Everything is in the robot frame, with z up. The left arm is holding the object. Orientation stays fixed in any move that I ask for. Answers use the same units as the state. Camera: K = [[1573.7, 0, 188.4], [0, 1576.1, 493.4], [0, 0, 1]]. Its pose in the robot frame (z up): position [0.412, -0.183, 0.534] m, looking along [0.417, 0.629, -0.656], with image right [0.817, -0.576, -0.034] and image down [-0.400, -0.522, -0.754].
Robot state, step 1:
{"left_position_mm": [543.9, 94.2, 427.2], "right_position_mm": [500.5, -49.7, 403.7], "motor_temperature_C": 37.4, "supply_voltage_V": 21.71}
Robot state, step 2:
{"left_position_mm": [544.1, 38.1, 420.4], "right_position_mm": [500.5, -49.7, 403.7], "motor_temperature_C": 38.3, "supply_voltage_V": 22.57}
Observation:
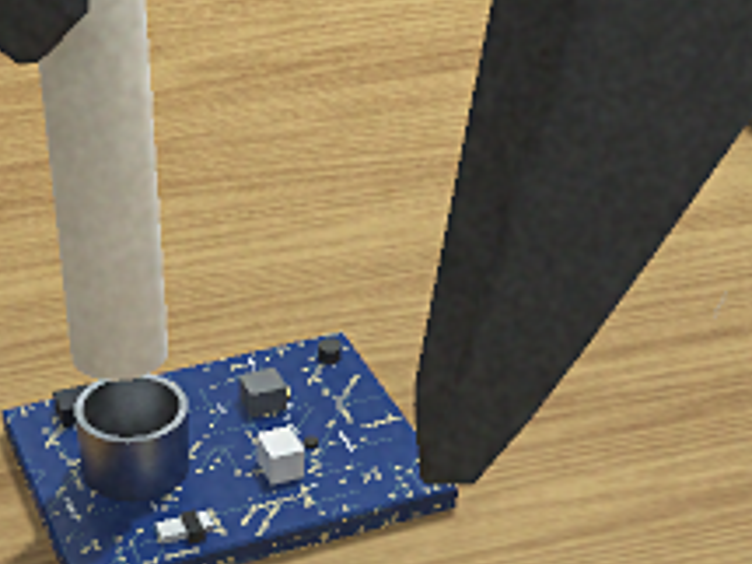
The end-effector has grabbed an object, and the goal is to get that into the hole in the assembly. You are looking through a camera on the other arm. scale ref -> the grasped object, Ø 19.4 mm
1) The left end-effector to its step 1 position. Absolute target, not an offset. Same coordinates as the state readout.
[543.9, 94.2, 427.2]
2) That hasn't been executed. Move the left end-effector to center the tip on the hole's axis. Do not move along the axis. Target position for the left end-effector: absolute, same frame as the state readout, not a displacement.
[546.7, 39.5, 420.4]
